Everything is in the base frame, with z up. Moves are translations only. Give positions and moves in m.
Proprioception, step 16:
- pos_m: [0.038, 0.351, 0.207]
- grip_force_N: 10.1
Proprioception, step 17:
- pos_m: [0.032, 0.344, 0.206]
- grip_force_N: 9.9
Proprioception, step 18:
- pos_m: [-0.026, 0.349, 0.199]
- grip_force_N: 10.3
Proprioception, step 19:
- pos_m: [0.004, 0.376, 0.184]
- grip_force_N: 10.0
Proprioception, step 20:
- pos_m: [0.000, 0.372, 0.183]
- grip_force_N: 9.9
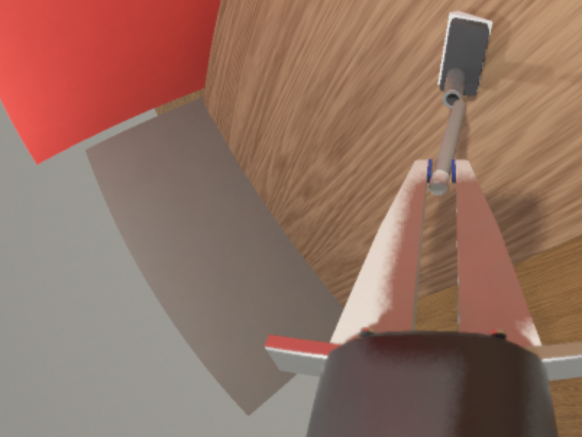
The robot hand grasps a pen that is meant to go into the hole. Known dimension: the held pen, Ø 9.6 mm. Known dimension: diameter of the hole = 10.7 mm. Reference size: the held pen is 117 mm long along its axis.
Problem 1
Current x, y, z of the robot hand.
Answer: [0.000, 0.372, 0.183]
